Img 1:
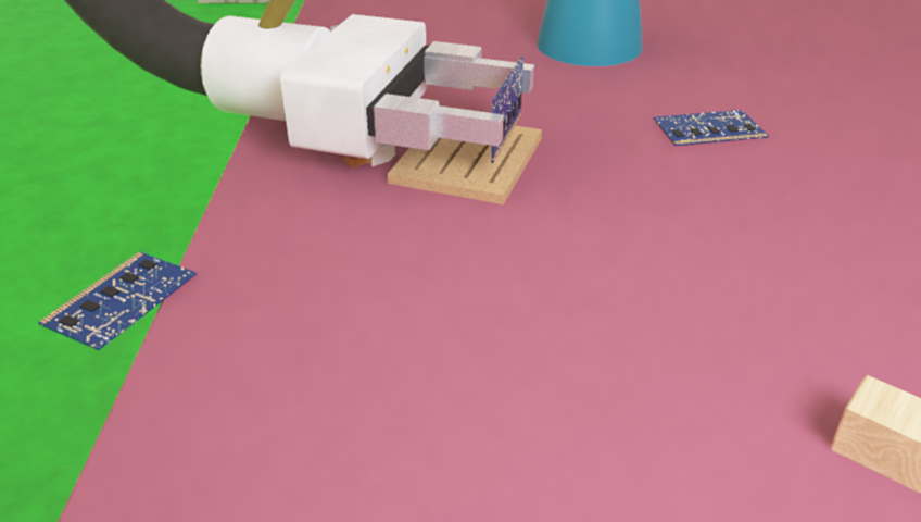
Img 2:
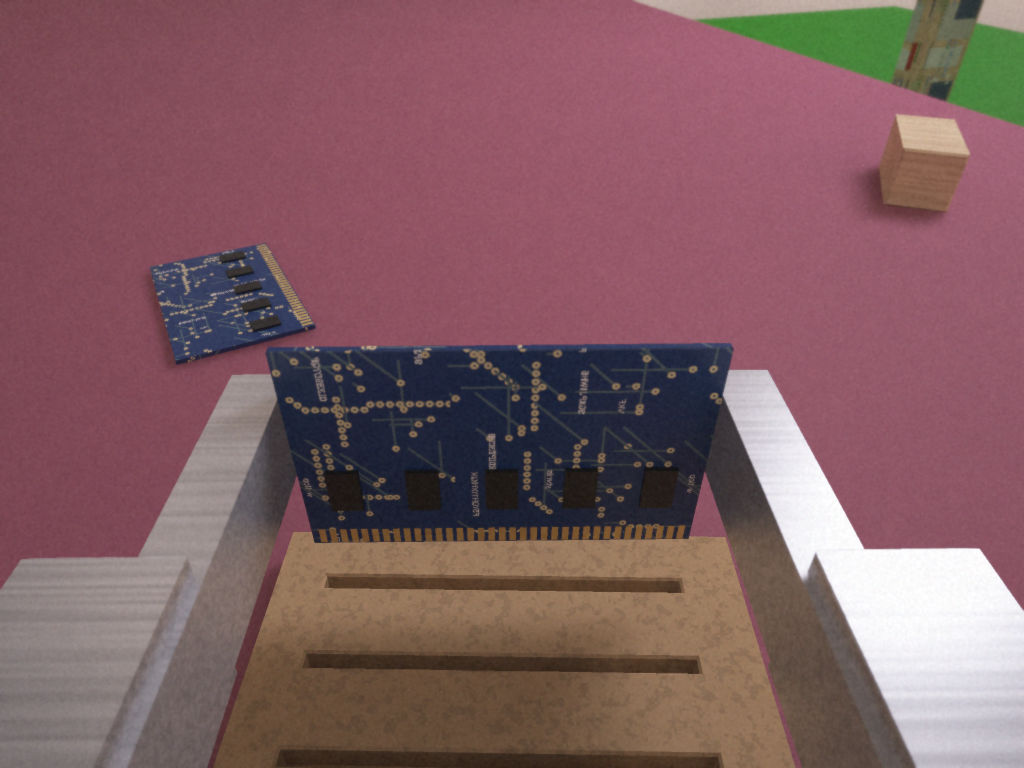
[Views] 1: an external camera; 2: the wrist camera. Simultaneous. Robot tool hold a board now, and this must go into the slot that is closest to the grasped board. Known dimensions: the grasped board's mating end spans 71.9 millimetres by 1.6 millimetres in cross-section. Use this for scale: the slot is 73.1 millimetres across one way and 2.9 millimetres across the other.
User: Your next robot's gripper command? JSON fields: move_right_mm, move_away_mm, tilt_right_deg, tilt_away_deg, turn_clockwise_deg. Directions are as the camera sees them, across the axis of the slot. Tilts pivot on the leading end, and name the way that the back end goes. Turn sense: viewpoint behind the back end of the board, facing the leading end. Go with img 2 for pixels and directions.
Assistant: {"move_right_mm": 0.0, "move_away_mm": 0.1, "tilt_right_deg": 0, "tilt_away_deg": 0, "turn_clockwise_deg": 2}
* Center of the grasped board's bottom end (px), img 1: (506, 138)
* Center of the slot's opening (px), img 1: (506, 156)
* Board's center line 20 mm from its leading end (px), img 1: (507, 111)
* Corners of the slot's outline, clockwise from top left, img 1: (519, 133), (522, 133), (492, 182), (488, 181)
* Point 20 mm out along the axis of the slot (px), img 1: (507, 130)
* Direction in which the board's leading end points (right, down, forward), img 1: [0.00, 0.81, 0.59]
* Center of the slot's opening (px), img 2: (502, 583)
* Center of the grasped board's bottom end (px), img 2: (501, 538)
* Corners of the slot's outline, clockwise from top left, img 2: (328, 575), (678, 579), (680, 591), (325, 586)
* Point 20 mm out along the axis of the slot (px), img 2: (501, 516)
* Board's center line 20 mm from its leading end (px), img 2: (501, 462)
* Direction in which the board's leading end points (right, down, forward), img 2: [0.00, 0.79, 0.61]
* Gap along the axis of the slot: 14 mm
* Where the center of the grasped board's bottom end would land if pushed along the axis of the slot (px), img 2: (502, 583)
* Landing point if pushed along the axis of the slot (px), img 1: (506, 156)
